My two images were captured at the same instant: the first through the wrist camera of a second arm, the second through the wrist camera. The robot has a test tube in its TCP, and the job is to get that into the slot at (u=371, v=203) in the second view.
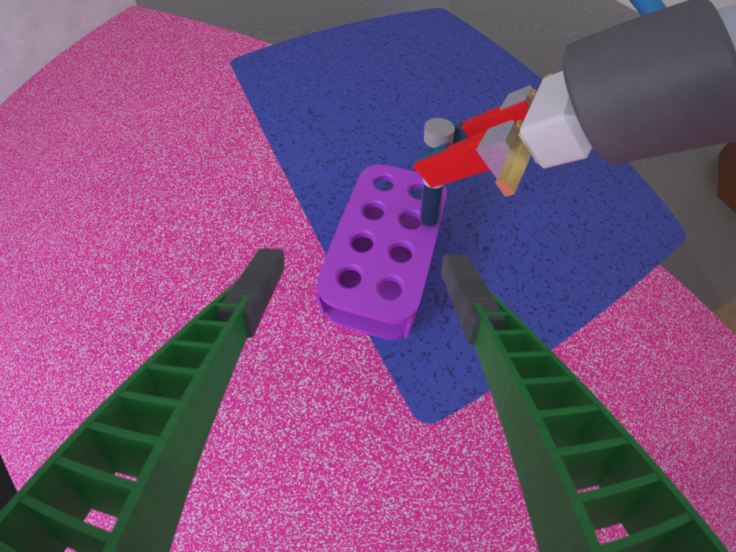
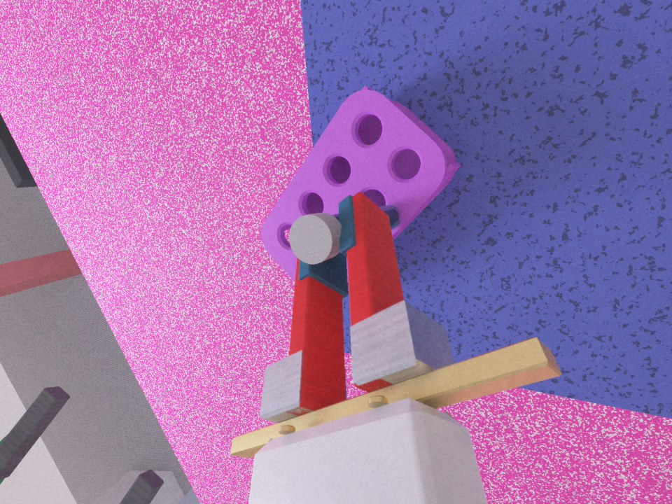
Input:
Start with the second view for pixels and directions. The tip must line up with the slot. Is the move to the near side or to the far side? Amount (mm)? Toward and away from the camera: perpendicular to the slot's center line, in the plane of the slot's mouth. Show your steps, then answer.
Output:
The second view: tip at (389, 217), slot at (371, 203)
The first view: tip at (429, 220), slot at (410, 218)
Let g be the gap along the axis, d the offset away from the second view's camera, and s the offset downward in the second view
s ≈ 12.5 mm
In the second view it looks -7.8 mm out along the axis: 0.36 g + 0.93 d - 0.08 s = -7.8
In the first view it looks 0.6 mm out along the axis: 0.57 g - 0.71 d - 0.41 s = 0.6
Solving: g = 0.6 mm, d = -7.6 mm
=> 7.6 mm to the far side

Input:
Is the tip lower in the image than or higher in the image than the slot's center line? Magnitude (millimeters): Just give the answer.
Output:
12.5 mm lower
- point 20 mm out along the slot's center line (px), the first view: (413, 204)
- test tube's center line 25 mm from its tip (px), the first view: (431, 200)
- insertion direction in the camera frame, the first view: [0.01, 0.44, 0.90]
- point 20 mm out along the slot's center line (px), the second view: (359, 207)
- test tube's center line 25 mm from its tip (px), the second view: (375, 221)
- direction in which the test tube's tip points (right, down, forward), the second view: [0.45, -0.19, 0.87]
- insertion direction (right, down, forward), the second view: [0.44, -0.26, 0.86]
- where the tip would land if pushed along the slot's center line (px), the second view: (389, 217)
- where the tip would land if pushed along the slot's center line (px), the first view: (428, 221)
